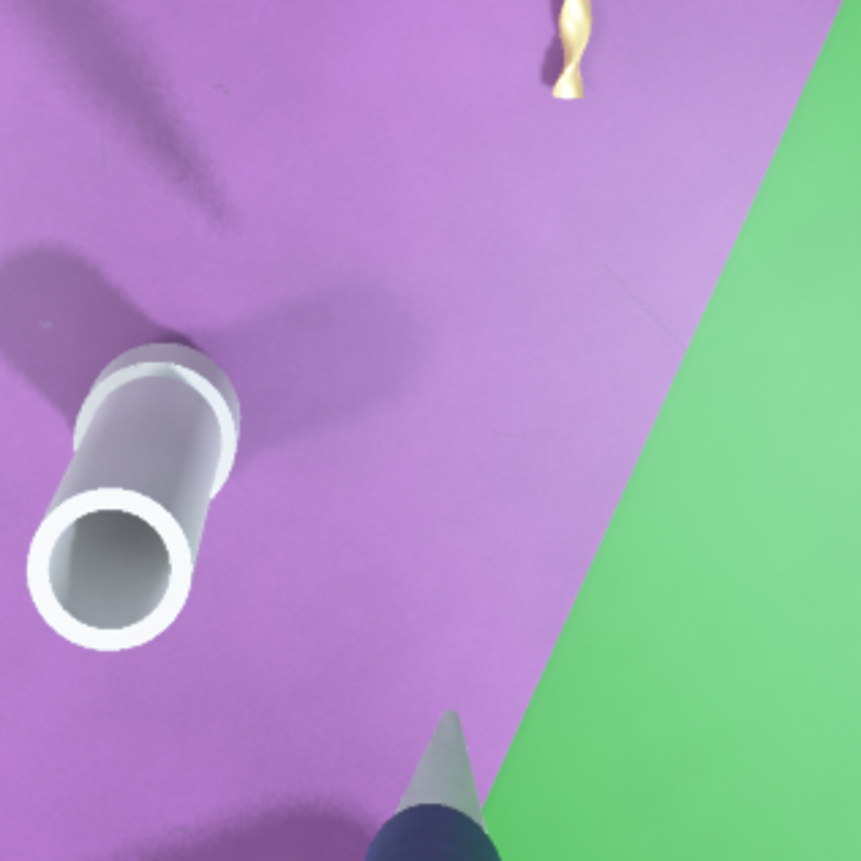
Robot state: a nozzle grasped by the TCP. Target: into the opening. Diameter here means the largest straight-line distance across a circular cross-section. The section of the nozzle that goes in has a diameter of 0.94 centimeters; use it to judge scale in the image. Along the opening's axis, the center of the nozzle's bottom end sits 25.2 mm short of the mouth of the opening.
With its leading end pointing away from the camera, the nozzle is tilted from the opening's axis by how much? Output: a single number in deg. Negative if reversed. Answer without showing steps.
17.0
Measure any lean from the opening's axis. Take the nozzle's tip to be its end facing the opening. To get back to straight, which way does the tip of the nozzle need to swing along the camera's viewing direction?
Toward the camera
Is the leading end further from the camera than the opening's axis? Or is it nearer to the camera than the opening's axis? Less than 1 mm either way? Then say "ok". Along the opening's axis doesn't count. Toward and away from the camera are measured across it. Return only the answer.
nearer
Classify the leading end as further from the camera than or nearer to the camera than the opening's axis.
nearer
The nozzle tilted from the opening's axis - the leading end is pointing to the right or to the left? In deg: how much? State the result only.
right, 8.8 degrees
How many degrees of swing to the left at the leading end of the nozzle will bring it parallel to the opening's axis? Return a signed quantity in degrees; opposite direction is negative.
8.8
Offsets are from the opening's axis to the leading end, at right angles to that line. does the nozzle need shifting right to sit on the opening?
no
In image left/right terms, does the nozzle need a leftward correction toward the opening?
Yes
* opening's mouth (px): [109, 569]
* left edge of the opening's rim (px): [48, 562]
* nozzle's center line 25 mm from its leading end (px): [437, 857]
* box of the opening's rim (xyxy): [48, 508, 171, 629]
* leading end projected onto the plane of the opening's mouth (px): [434, 561]
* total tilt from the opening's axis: 19.1 degrees
